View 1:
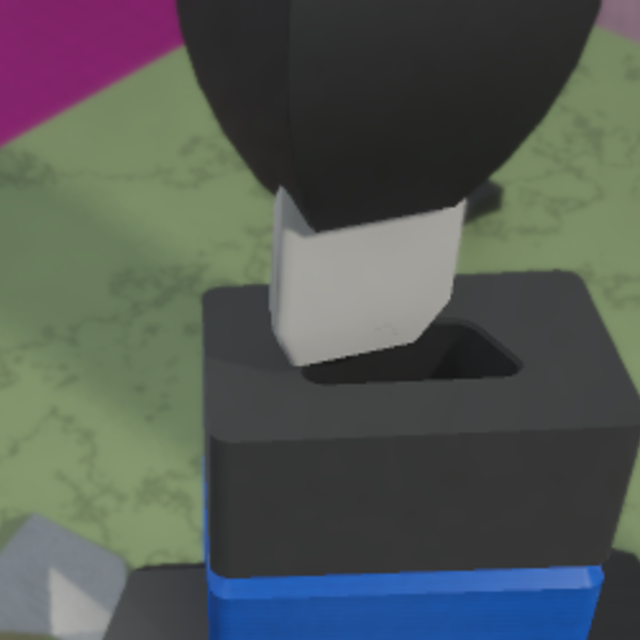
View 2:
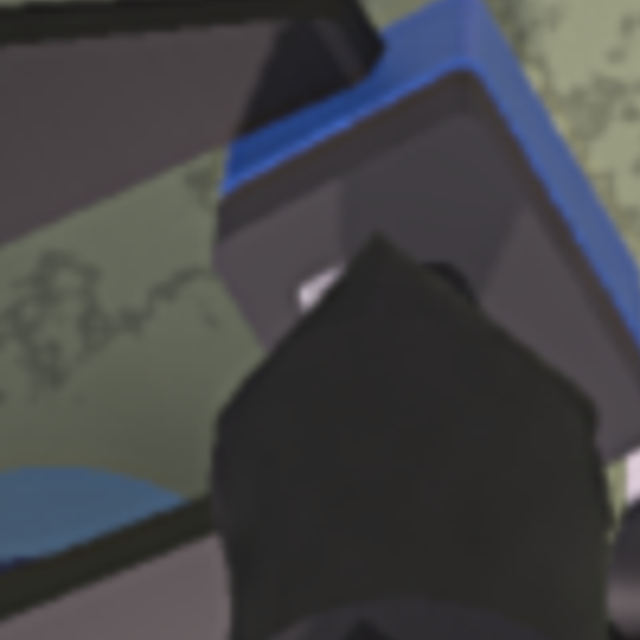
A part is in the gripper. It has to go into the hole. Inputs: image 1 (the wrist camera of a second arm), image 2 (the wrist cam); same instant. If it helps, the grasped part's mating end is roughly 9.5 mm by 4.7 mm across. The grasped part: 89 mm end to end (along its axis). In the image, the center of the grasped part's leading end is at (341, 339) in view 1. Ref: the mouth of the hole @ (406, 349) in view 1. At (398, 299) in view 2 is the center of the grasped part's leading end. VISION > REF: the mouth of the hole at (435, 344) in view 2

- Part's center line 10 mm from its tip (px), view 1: (361, 133)
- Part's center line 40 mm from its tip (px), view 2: (420, 625)
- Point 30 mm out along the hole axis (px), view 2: (431, 578)
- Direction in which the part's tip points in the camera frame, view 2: [-0.02, -0.33, 0.94]
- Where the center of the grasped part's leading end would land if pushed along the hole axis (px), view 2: (398, 293)
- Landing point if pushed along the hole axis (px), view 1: (340, 355)

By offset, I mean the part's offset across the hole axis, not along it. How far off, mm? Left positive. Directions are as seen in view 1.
3 mm

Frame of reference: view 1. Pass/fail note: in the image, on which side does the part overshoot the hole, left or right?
Left

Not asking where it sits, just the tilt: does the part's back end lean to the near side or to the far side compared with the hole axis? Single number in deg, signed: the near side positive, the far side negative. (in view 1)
-1.9

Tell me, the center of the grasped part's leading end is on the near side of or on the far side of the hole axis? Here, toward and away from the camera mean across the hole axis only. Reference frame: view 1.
Near side

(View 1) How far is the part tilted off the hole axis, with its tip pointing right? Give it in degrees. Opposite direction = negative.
-1.1

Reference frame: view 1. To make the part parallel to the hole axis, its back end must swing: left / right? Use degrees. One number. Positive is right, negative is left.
-1.1

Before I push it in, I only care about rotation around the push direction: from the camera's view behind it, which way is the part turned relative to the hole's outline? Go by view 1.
Counterclockwise
